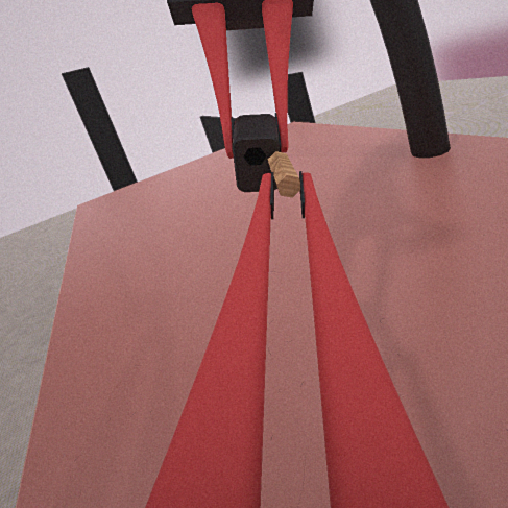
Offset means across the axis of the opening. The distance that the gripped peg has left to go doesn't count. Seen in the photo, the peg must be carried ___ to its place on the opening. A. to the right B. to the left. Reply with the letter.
B
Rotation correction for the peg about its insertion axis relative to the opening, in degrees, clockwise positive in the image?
-19
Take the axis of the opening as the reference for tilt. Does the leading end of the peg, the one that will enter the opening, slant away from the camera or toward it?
away
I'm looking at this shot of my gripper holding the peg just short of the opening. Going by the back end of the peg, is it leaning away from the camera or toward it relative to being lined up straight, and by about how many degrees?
Toward the camera, 9°
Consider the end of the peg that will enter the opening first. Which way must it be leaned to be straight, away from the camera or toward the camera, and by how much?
Toward the camera, 9°
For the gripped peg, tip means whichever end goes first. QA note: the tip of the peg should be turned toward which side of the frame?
Right
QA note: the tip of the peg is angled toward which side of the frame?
Left
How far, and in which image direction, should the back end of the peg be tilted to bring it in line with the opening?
6° to the left
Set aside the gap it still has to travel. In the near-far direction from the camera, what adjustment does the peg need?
Move it nearer the camera.
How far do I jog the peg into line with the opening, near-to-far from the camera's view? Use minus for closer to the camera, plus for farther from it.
-3.2 mm
